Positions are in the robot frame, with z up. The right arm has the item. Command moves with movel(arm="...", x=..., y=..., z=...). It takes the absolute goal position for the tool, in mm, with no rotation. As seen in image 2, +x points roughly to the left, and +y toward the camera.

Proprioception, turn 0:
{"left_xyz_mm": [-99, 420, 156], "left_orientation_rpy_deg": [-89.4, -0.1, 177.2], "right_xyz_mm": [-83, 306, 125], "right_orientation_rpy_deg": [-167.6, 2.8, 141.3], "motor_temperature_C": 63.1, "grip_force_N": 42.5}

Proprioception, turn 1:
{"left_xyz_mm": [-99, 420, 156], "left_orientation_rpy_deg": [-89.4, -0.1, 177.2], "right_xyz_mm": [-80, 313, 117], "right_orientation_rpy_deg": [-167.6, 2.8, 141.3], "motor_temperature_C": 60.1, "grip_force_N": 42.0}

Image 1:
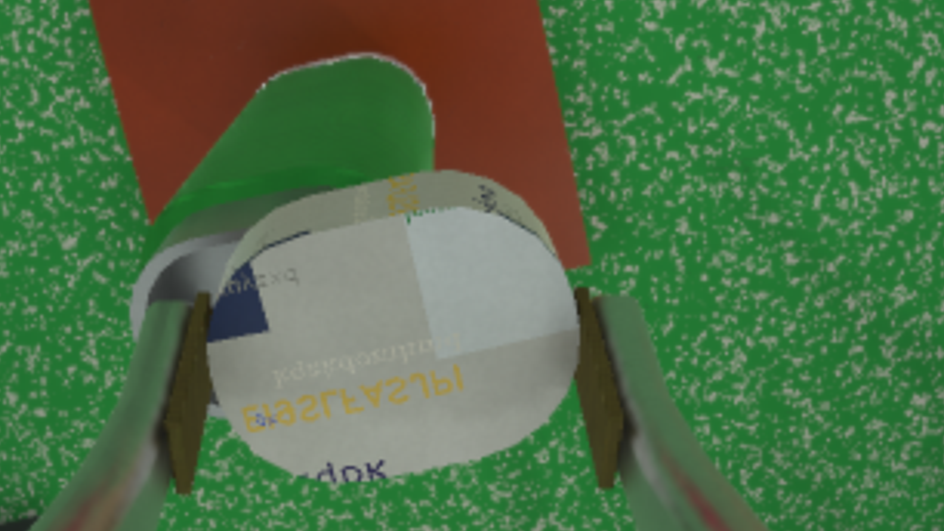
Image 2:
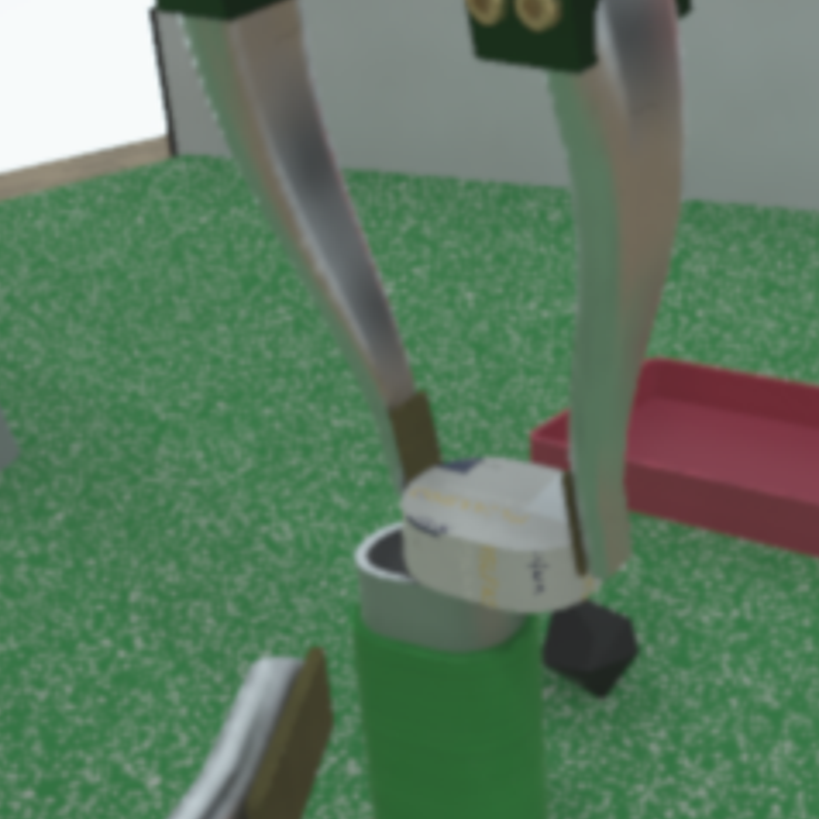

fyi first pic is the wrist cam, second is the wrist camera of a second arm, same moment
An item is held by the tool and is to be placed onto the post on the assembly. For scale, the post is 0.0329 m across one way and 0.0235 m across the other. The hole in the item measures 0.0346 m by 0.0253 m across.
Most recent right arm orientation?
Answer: [-167.6, 2.8, 141.3]
